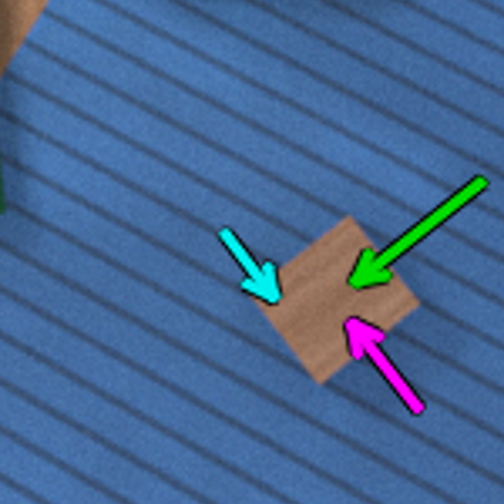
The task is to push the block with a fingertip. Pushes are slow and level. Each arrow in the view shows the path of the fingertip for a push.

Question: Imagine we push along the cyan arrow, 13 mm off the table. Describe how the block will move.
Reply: It slides, and turns counterclockwise by about 20° (seen from above).
